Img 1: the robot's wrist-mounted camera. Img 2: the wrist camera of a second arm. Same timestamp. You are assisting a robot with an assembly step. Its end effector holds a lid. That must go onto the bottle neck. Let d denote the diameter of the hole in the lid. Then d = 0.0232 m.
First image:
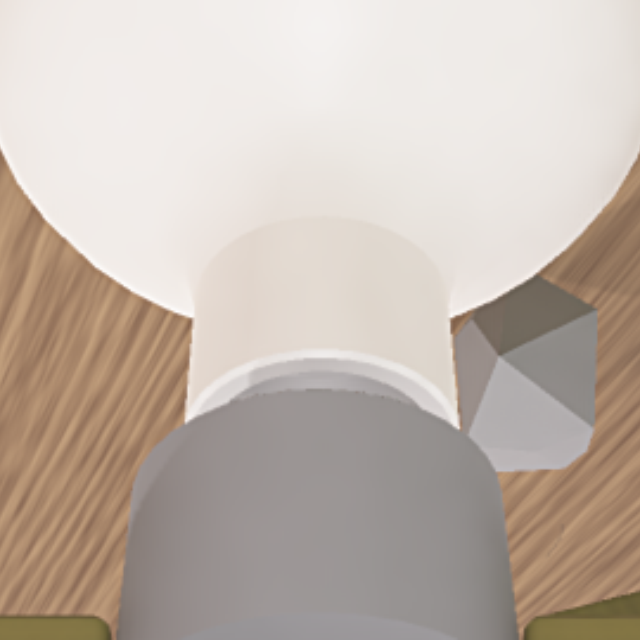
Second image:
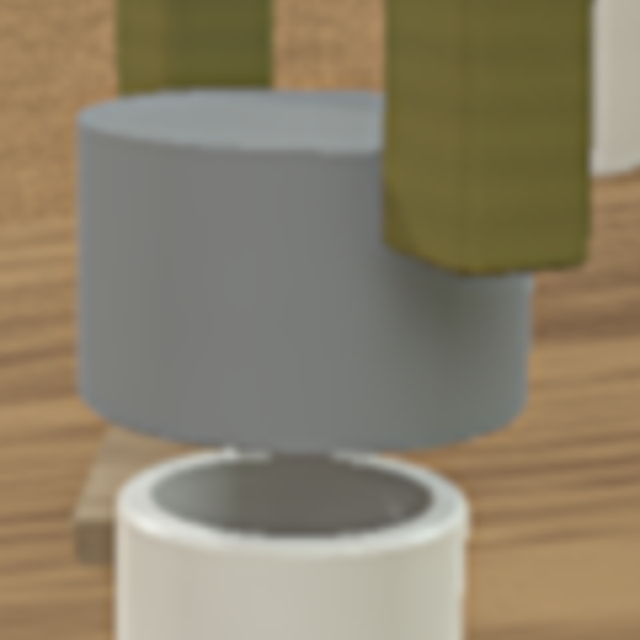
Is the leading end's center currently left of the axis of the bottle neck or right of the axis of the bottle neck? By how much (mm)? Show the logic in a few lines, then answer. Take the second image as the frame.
Leading end at (302,395), bottle neck at (292,494)
Gap along the axis ≈ 6.2 mm
Pushed straight on, it lands at (300,491)
Its miss has a component of 8.2 px right
Scale that way ≈ 15.82 px/mm
Offset = 8.2 / 15.82 = 0.5 mm
Final answer: 0.5 mm right
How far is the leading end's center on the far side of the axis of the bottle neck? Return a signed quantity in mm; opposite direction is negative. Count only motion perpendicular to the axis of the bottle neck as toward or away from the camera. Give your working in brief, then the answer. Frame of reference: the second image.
The second image: leading end at (302,395), bottle neck at (292,494)
The first image: leading end at (316,505), bottle neck at (321,444)
Let g be the gap along the axis, d the offset away from the second image's camera, and s the offset to the right in the second image
s ≈ 0.5 mm
In the second image it looks 6.1 mm out along the axis: 0.96 g + 0.29 d = 6.1
In the first image it looks -0.4 mm across the axis (right is positive): -0.89 d + 0.46 s = -0.4
Solving: g = 6.1 mm, d = 0.7 mm
Final answer: 0.7
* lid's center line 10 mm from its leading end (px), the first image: (317,626)
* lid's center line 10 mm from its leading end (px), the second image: (305,237)
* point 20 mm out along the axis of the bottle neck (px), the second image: (296,178)
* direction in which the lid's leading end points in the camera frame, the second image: [0.03, 0.96, 0.28]
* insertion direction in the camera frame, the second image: [0.04, 0.96, 0.28]
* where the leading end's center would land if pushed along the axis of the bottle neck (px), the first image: (316,438)
